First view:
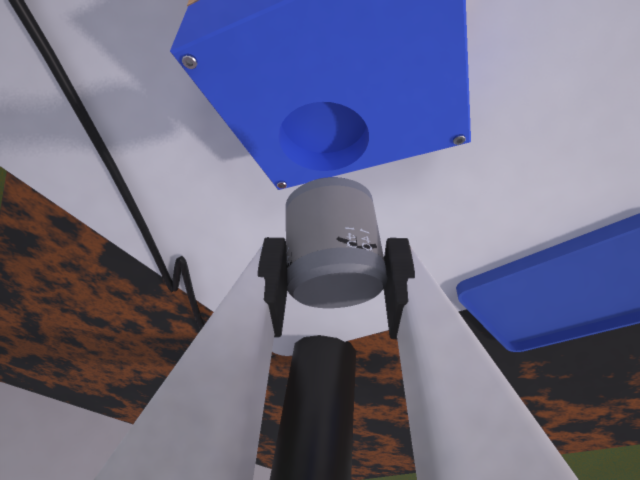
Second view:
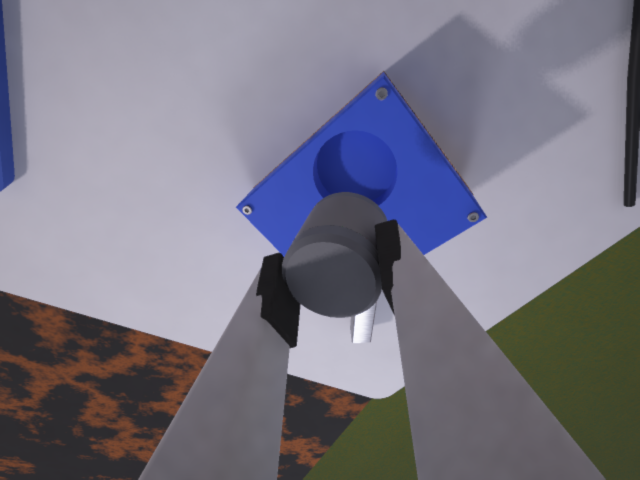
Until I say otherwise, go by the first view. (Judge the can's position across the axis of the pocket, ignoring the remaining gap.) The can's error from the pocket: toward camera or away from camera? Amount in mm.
Toward camera, 9.5 mm.
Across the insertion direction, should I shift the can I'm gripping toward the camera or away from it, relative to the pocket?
I should shift it away from the camera.
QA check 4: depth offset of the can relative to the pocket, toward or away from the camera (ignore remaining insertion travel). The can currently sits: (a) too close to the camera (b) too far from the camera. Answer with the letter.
a
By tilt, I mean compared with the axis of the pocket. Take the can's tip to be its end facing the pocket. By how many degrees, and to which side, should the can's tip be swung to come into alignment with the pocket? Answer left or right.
5 degrees, right
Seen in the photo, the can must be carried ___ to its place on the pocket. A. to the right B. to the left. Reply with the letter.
B
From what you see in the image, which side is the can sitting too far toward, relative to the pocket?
The right
